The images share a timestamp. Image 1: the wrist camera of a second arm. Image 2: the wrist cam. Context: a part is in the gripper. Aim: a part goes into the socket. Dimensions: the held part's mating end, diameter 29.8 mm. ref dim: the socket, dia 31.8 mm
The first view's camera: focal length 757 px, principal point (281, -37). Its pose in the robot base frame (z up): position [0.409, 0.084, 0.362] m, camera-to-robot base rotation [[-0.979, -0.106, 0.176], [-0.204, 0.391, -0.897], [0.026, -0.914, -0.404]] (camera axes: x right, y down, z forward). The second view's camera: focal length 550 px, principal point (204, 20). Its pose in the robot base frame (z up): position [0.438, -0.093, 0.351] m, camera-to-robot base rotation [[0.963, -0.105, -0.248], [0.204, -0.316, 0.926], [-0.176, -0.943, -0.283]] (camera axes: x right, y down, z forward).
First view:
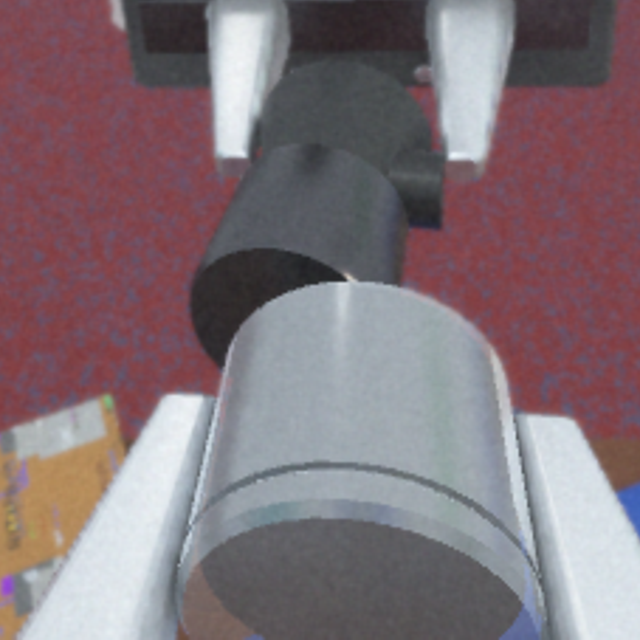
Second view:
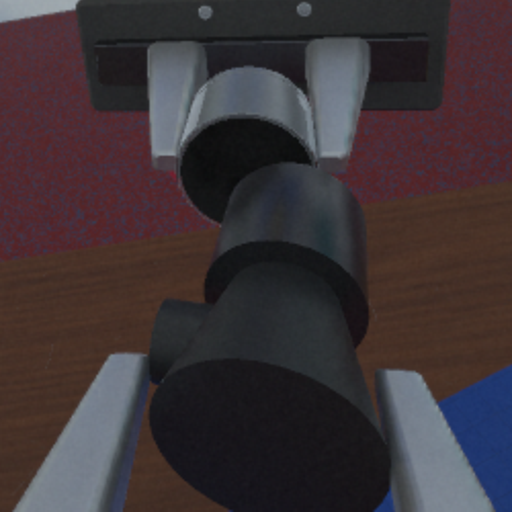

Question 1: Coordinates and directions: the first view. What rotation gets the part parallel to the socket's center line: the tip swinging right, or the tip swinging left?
right
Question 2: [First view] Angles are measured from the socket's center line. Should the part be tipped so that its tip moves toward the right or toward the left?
Its tip should move toward the right.
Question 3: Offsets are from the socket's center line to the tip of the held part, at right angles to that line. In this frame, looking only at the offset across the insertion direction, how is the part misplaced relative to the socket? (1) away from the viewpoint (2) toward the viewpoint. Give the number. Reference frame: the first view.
1
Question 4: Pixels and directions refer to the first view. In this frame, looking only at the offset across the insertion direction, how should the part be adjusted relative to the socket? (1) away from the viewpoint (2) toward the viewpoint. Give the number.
2
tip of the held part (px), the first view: (284, 330)
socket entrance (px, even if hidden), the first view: (363, 387)
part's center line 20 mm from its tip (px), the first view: (314, 233)
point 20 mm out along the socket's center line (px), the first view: (366, 267)
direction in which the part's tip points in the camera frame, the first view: [-0.25, 0.35, -0.90]
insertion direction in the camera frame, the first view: [-0.13, 0.37, -0.92]
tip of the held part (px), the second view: (295, 217)
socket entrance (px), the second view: (246, 176)
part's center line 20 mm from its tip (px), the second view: (285, 290)
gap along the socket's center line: 10.7 mm
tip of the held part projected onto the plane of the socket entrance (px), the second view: (294, 187)
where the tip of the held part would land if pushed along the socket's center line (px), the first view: (274, 399)
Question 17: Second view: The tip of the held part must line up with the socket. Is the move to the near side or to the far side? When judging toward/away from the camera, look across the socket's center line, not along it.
near side
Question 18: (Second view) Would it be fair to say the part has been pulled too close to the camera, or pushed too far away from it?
pushed
